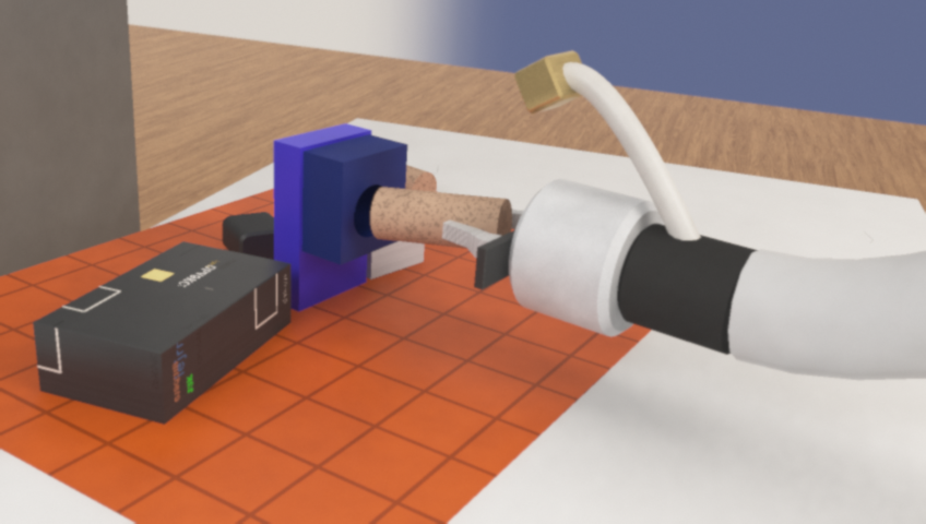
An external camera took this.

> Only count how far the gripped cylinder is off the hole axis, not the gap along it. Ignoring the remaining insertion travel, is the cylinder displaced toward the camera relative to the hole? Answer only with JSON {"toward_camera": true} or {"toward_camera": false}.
{"toward_camera": true}
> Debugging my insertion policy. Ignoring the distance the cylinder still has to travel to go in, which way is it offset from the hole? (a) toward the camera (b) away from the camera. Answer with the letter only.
a
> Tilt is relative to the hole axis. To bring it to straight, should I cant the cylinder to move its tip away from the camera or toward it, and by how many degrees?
Tip away from the camera, 13°
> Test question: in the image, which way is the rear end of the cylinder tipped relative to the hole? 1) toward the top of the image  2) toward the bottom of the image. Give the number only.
1
